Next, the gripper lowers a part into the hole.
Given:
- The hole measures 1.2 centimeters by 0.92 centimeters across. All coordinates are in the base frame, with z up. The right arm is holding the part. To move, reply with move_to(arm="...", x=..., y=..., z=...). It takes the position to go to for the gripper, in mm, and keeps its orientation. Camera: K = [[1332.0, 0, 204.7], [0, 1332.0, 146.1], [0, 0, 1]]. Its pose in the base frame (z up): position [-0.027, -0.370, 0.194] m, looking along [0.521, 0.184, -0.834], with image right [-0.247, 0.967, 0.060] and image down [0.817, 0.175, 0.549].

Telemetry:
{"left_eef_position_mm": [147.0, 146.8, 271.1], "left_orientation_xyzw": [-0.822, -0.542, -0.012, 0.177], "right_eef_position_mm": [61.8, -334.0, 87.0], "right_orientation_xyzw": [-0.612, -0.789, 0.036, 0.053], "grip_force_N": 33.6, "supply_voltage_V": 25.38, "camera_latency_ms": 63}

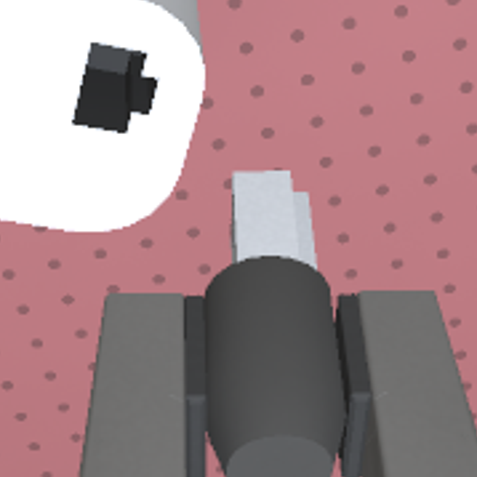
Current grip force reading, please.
33.6 N
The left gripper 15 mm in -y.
move_to(arm="left", x=147.0, y=131.8, z=271.1)
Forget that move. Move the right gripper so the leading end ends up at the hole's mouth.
move_to(arm="right", x=58.9, y=-352.6, z=71.4)
